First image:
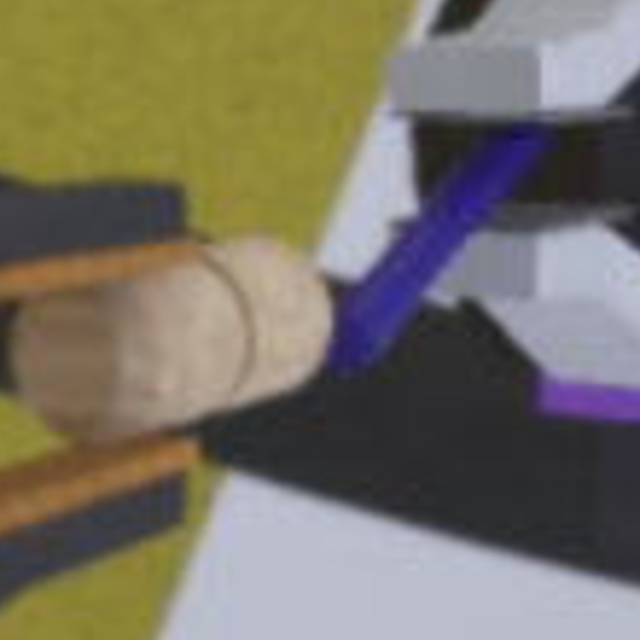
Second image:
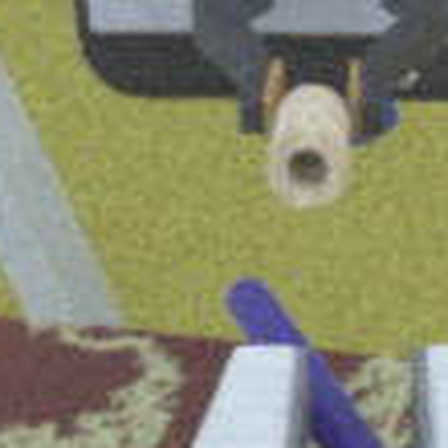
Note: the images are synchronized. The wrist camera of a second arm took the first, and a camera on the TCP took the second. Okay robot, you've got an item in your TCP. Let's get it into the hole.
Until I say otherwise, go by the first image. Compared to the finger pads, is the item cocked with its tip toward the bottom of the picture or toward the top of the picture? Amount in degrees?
20° down

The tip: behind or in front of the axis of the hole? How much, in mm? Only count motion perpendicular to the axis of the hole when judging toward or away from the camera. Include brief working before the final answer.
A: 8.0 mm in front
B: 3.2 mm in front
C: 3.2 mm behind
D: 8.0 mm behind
The first image: tip at (342,343), hole at (261,314)
The second image: tip at (248,299), hole at (306,169)
Let g be the gap along the axis, d the offset away from the first image's camera, and s the offset downward in the first image
s ≈ 3.6 mm
In the first image it looks 5.9 mm out along the axis: 0.48 g - 0.88 d + 0.02 s = 5.9
In the second image it looks 15.0 mm out along the axis: 0.3 g + 0.94 d - 0.15 s = 15.0
Solving: g = 26.8 mm, d = 8.0 mm
Answer: D

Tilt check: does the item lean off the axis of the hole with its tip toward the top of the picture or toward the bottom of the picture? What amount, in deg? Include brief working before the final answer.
Tip at (342,343)
30 mm back along its center line: (467,197)
If it were straight, that would be at (479,304)
The difference has a component of 106.1 px toward the top of the picture
At about 10.7 px/mm, that's 106.1 / 10.7 = 9.9 mm
Its rear end leans asin(9.9 / 30) = 19° that way, so its tip points toward the bottom of the picture
Answer: 19° down

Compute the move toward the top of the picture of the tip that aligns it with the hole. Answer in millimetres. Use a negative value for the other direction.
3.6
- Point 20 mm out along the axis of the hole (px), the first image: (382,286)
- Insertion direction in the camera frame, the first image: [-0.48, 0.00, -0.88]
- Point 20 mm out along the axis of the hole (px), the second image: (300,222)
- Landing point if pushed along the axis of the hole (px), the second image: (264,218)
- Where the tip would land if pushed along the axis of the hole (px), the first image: (177,390)

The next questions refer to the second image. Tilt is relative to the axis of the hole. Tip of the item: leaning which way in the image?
Left
